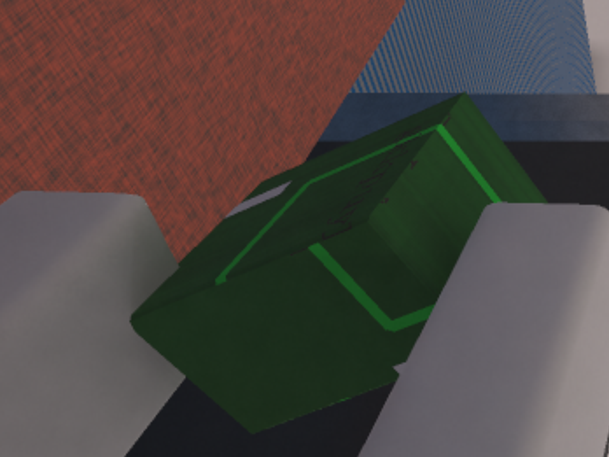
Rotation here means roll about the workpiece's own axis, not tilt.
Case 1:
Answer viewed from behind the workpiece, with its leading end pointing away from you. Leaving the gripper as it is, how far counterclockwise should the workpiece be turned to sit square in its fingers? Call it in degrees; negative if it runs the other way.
-26
